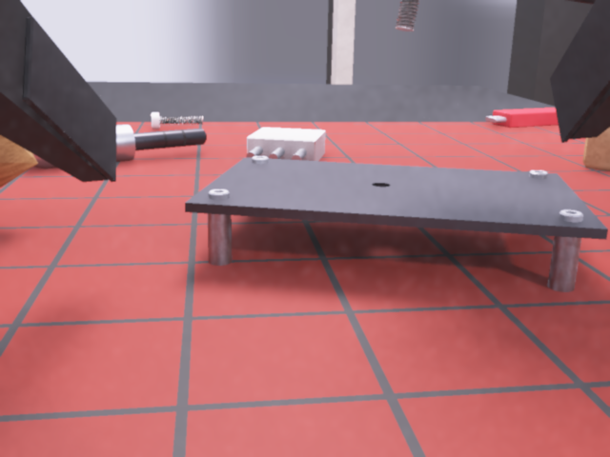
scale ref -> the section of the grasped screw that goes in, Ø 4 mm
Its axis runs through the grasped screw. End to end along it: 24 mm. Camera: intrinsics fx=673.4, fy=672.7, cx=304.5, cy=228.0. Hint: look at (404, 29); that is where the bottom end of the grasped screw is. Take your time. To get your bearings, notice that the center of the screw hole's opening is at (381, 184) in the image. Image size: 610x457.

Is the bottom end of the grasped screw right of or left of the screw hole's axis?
right

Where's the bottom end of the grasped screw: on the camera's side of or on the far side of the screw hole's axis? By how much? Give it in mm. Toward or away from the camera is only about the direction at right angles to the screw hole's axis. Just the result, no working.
camera's side, 3 mm

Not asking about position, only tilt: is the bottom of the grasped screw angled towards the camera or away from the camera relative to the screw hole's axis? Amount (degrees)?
towards, 9 degrees
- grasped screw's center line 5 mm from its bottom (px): (409, 5)
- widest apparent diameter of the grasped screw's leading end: 19 px
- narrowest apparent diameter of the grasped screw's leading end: 3 px
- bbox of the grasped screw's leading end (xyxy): [395, 27, 414, 31]
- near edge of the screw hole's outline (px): (380, 186)
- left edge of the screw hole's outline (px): (371, 184)
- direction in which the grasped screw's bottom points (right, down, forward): [-0.17, 0.97, 0.16]
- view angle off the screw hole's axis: 77 degrees
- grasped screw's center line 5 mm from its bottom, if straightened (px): (406, 4)
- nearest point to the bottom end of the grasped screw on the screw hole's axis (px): (389, 29)
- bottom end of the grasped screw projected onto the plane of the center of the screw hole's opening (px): (394, 188)
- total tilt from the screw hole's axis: 12 degrees
